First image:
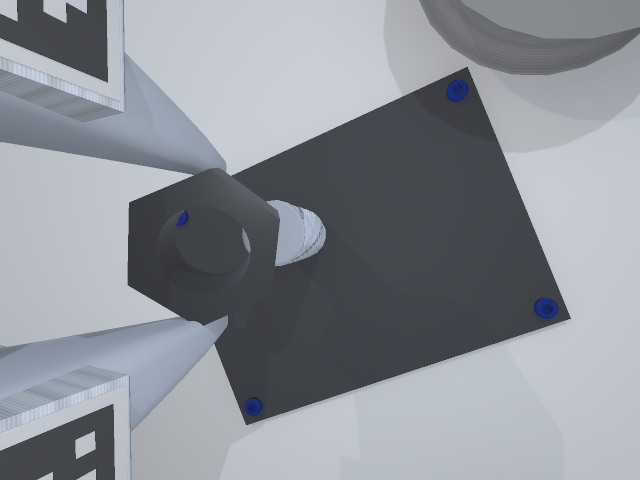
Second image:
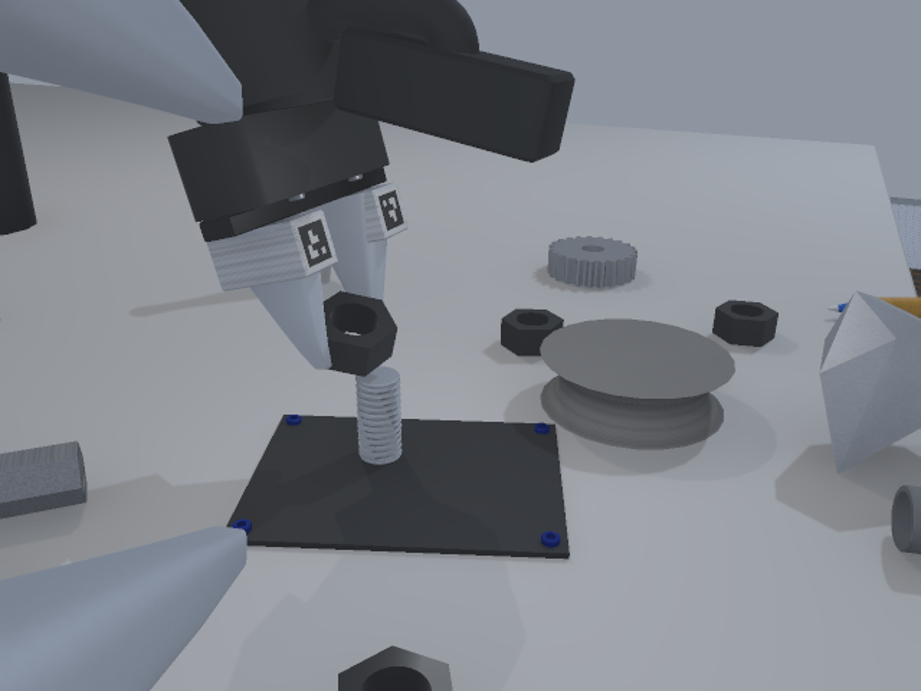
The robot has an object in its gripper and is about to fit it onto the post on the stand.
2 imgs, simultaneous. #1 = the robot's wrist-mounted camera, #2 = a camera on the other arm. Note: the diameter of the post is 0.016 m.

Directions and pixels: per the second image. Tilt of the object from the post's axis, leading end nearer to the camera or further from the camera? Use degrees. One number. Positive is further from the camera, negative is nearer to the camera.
19
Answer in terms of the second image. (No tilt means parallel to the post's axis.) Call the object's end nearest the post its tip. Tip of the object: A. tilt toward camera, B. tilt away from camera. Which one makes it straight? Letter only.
A
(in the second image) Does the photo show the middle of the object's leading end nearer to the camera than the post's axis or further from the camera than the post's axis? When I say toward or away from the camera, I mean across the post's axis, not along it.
Further
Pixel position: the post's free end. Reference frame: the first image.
(272,233)
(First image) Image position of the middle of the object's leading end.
(214,237)
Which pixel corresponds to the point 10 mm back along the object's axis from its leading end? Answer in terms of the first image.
(207,247)
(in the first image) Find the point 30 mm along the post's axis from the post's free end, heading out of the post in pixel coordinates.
(214,231)
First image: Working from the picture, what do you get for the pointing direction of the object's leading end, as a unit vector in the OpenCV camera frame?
[-0.15, -0.24, 0.96]
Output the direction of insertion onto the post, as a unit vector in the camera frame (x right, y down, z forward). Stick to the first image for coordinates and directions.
[0.16, -0.05, 0.99]
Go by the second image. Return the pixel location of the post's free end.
(377,375)
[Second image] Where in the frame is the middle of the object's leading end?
(349,348)
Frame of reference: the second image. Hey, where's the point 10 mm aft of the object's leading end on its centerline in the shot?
(353,326)
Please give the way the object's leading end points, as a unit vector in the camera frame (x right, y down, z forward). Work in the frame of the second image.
[-0.20, 0.73, 0.66]
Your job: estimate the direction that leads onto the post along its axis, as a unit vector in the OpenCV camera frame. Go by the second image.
[-0.01, 0.91, 0.41]
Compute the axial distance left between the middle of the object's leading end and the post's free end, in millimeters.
8.6
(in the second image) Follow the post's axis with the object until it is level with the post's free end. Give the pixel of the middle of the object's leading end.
(351,370)
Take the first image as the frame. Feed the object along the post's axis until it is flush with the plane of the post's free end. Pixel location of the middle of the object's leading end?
(230,237)
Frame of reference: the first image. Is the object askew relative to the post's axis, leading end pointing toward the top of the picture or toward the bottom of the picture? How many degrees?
11 degrees up
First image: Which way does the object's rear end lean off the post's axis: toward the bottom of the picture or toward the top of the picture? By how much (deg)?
11 degrees down
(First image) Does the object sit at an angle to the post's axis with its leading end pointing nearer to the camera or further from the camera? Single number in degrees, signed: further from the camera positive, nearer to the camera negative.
18
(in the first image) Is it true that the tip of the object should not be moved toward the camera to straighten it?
No
